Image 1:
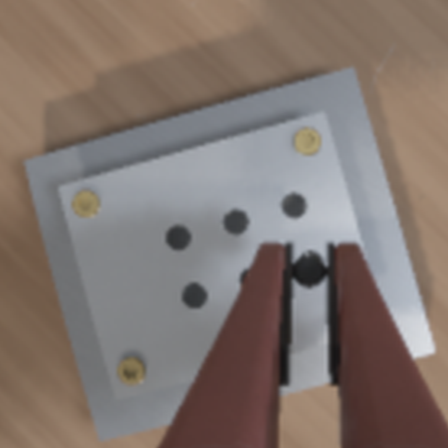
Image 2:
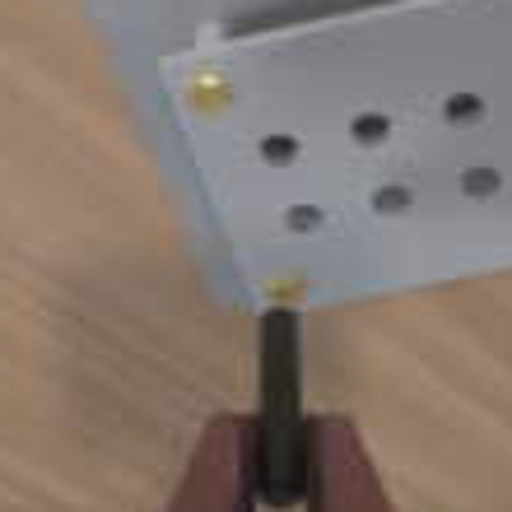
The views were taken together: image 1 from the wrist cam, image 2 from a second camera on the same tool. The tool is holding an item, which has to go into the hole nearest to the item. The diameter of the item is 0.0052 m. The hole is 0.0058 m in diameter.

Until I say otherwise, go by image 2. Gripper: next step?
It's lined up and straight, so slide it straight in.
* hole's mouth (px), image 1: (310, 263)
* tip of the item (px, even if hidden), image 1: (310, 267)
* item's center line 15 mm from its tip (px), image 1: (309, 269)
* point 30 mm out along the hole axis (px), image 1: (310, 266)
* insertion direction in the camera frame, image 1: [0.00, 0.10, 1.00]
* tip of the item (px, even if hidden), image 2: (280, 318)
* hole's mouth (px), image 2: (279, 150)
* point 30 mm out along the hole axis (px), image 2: (279, 300)
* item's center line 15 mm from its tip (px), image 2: (280, 411)
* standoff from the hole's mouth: 33.2 mm
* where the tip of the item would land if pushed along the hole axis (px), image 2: (280, 150)
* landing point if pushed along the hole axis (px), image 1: (310, 264)
